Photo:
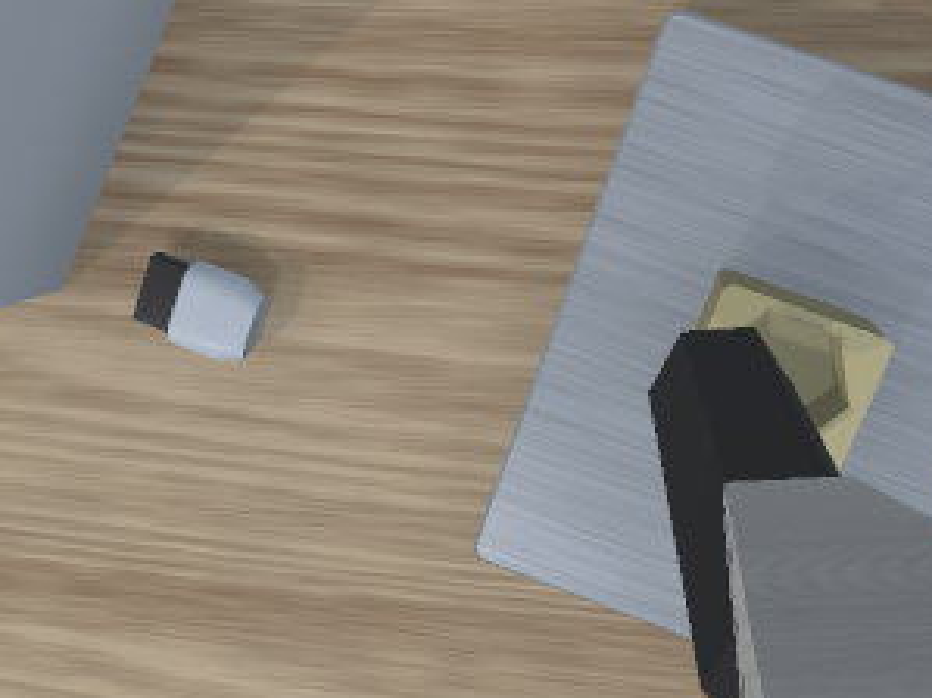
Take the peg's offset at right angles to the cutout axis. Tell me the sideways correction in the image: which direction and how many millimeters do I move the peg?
Right, 13.3 mm
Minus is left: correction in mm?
13.3 mm
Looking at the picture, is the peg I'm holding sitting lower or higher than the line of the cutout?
higher
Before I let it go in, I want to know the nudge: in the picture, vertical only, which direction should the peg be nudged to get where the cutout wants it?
Down
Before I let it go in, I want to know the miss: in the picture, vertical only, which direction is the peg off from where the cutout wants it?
Up
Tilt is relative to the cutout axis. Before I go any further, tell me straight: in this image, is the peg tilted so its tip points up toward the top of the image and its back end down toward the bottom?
Yes
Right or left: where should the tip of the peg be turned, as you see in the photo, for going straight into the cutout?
right
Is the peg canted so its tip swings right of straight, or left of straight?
Left
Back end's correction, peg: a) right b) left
b
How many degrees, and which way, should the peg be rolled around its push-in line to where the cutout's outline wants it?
23° clockwise.
